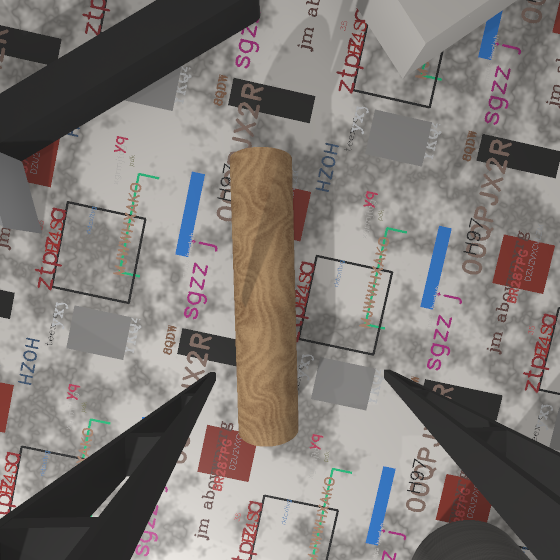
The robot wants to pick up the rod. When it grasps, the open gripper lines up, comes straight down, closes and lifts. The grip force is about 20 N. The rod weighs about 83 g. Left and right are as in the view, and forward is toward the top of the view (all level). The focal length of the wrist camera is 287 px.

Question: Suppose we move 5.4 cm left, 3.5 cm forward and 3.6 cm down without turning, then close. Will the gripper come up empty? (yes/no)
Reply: yes

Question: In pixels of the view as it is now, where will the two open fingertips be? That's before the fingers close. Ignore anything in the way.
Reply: (136, 294) and (270, 293)

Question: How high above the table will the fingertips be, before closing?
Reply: 0.9 cm

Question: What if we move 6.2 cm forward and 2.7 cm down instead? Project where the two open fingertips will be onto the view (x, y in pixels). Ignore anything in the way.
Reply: (225, 248) and (367, 247)

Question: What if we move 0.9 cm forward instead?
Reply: (215, 356) and (384, 353)

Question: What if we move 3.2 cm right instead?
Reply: (284, 376) and (451, 374)
